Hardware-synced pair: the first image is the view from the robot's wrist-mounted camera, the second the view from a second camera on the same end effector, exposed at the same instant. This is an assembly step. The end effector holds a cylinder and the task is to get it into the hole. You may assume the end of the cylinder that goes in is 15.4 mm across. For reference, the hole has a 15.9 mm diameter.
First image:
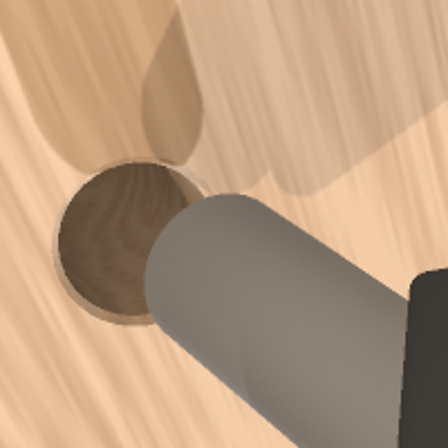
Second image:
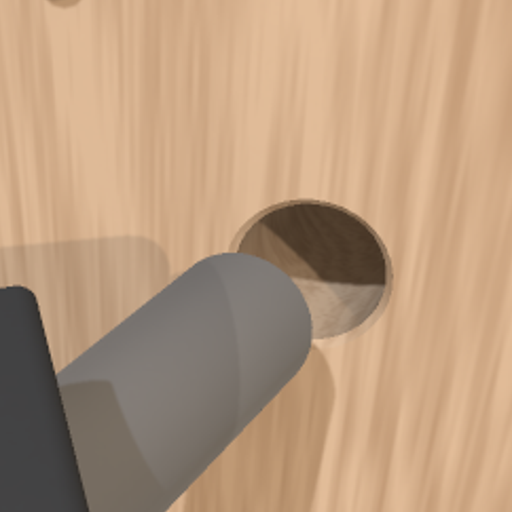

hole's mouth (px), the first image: (142,244)
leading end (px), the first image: (220,272)
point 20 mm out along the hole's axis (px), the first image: (223,324)
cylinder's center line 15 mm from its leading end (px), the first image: (309,340)
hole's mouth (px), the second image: (305,277)
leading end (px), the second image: (237,325)
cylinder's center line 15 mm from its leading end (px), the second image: (169,388)
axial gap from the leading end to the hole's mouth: 1.1 cm
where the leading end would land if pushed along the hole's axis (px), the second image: (272,273)
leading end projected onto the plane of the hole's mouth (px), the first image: (174,230)

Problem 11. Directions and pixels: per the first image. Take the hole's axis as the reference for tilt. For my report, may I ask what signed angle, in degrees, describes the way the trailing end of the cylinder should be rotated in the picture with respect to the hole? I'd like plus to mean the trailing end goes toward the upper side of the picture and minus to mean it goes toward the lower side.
+4°

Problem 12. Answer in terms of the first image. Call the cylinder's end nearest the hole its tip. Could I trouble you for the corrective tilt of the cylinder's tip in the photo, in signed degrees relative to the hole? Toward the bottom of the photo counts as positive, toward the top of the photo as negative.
+4°

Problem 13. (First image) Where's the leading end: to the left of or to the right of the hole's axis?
right

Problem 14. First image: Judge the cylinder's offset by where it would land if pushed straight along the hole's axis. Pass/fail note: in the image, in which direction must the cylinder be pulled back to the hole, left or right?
Left

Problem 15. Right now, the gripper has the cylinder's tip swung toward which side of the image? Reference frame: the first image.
Left

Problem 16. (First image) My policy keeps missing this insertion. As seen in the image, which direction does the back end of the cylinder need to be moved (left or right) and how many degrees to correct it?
Left, 7 degrees

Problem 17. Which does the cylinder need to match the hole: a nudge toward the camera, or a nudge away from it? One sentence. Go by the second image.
It needs a nudge toward the camera.

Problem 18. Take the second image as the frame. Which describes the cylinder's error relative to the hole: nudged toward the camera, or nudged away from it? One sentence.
It's nudged away from the camera.
